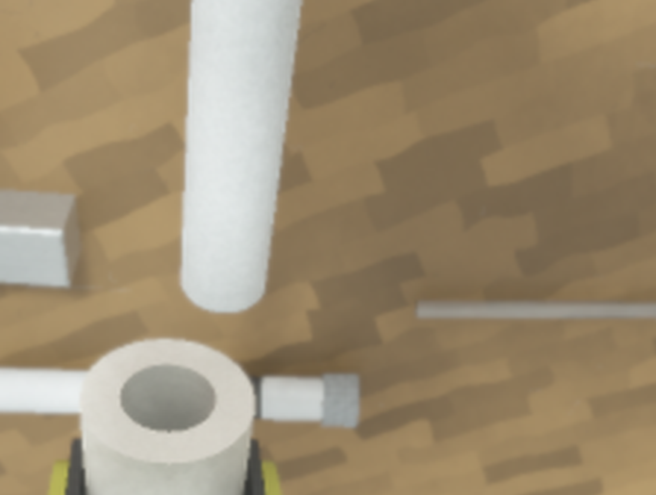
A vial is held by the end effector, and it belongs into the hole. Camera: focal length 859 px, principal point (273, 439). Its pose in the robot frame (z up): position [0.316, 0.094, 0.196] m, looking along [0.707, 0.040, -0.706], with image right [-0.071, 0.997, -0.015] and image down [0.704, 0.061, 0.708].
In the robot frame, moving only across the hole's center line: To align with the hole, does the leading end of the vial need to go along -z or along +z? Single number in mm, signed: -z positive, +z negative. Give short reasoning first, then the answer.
Move right ≈ -7.2 mm, along [0.04, 1.00, -0.04]
Move farther from the camera ≈ -11.6 mm, along [-0.04, -0.04, -1.00]
z: -7.2 × -0.04 + -11.6 × -1.0 = 11.9 mm
Final answer: -11.9

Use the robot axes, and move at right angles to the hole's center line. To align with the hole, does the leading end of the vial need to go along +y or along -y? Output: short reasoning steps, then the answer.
Move right ≈ -7.2 mm, along [0.04, 1.00, -0.04]
Move farther from the camera ≈ -11.6 mm, along [-0.04, -0.04, -1.00]
y: -7.2 × 1.0 + -11.6 × -0.04 = -6.7 mm
Final answer: -y

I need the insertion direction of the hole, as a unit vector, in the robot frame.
[1.00, -0.04, -0.04]

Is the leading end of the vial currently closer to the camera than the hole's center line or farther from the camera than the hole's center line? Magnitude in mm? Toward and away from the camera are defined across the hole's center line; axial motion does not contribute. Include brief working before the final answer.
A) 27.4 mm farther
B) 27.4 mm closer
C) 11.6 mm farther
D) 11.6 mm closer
Tip at (222, 288), hole at (168, 397)
Gap along the axis ≈ 12.0 mm
Pushed straight in, it lands at (217, 348)
Its miss has a component of 51.6 px farther from the camera
Scale that way ≈ 4.44 px/mm
Offset = 51.6 / 4.44 = 11.6 mm
Final answer: C

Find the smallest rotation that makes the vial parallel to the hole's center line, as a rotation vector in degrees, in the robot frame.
[0, 0, 0]

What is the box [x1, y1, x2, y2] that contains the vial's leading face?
[185, 265, 259, 312]

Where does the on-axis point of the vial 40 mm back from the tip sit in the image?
(245, 11)

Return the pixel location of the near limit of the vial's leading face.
(221, 312)

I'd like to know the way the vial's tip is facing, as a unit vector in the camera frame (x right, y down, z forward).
[-0.11, 0.67, 0.73]

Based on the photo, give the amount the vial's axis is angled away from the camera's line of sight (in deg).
52°

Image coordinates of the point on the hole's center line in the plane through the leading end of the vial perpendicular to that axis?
(170, 336)

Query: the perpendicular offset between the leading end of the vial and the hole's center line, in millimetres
13.6 mm
